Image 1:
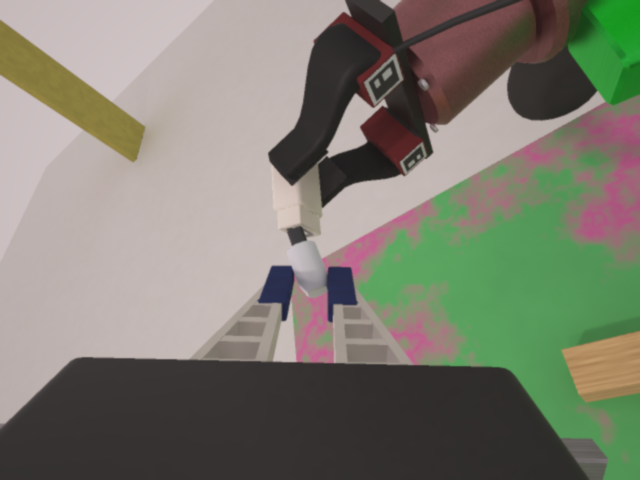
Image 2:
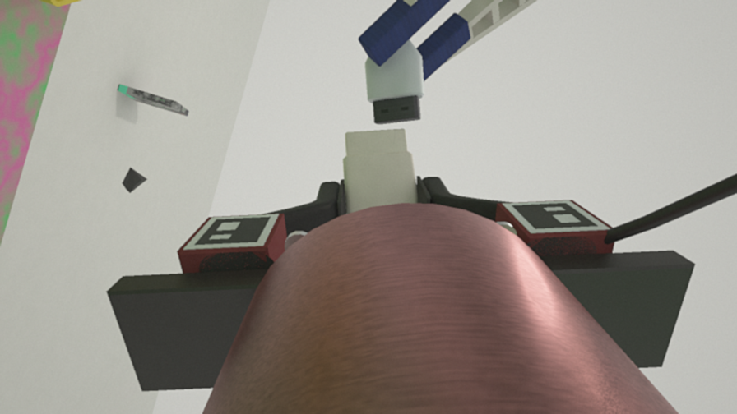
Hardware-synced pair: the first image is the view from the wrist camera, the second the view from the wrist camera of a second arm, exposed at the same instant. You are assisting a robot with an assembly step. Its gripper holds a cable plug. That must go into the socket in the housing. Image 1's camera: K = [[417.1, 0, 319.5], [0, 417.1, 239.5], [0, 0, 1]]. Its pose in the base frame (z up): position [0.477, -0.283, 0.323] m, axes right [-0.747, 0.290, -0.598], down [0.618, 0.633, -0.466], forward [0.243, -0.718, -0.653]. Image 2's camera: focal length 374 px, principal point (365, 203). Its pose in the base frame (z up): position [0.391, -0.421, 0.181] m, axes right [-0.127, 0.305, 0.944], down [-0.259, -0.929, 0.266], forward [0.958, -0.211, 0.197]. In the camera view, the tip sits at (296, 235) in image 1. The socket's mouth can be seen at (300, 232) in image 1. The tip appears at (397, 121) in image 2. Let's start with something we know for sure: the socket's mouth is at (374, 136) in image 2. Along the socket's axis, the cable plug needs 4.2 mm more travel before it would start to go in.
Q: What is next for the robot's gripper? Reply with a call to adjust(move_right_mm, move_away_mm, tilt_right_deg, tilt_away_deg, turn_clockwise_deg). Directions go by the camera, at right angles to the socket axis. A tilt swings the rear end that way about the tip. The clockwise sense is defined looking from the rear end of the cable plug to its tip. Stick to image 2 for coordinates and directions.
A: adjust(-9.0, 1.1, -2, 16, -21)
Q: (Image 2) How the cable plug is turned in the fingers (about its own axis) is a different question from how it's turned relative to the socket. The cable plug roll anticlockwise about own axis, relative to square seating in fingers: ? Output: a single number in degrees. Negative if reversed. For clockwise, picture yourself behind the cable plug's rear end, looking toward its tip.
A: +5
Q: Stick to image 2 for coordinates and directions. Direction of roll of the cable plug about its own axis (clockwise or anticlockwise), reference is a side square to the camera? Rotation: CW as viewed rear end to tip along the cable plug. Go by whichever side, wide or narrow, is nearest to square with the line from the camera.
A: clockwise
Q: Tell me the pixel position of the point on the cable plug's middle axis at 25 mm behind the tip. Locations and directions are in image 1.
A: (315, 286)
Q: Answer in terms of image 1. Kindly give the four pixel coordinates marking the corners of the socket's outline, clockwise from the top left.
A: (284, 229), (298, 225), (315, 235), (301, 238)
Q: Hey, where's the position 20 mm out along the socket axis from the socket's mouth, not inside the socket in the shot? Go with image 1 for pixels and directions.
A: (303, 274)
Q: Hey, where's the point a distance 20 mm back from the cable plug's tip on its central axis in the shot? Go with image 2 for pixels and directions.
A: (393, 65)
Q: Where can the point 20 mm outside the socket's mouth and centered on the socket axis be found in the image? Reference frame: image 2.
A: (369, 86)
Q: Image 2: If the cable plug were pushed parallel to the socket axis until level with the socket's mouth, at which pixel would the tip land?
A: (398, 132)
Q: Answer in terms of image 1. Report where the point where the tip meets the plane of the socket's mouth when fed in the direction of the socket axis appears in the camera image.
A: (295, 226)
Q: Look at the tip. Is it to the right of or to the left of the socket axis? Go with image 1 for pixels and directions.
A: left
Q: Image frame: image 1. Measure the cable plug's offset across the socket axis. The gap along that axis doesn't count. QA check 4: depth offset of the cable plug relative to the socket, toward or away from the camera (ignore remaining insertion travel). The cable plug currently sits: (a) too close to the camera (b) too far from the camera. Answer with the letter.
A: a
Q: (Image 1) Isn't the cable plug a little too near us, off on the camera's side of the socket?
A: Yes
